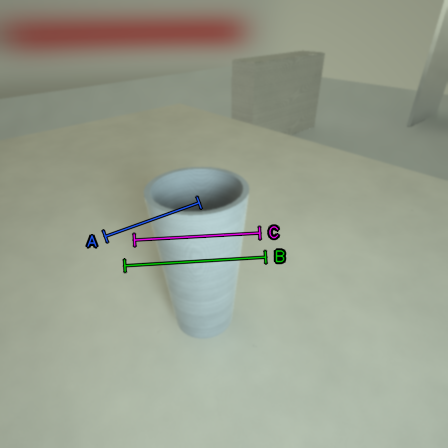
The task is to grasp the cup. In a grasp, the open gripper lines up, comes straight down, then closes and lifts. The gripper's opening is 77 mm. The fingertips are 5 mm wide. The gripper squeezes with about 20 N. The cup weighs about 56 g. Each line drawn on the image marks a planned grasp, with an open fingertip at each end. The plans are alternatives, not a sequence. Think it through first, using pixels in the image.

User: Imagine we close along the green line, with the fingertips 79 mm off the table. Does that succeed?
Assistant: Open fingertips: (124, 265) and (265, 257)
Way in: clear.
The fingers overlap it by 29 mm from their tips.
They meet a corner or a slope.
That's too steep for friction to hold.
Answer: No.

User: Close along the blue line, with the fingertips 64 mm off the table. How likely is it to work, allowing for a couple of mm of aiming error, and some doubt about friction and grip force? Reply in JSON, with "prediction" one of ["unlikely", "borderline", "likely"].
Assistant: Open fingertips: (105, 236) and (199, 202)
Way in: clear.
Between the pads: nothing. They close 18 mm to the side of it.
Answer: {"prediction": "unlikely"}
